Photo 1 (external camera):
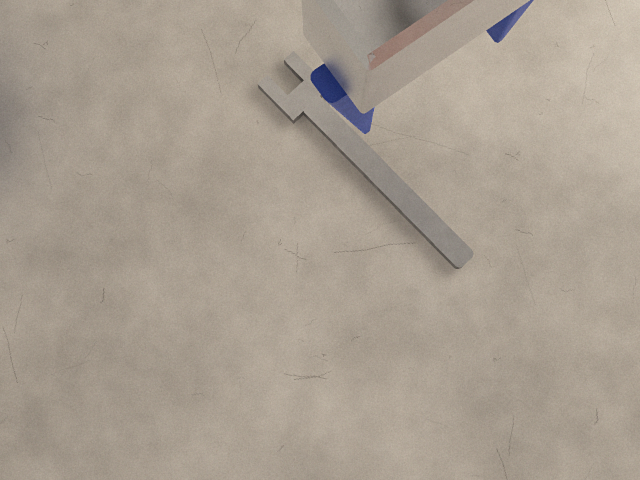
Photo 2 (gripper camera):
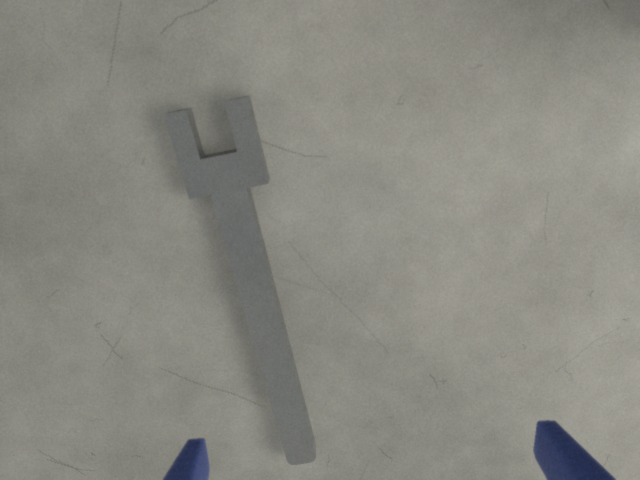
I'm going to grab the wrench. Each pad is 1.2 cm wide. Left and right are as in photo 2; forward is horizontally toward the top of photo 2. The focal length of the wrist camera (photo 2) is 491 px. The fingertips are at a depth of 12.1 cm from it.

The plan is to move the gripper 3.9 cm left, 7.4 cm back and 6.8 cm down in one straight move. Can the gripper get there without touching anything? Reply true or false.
true
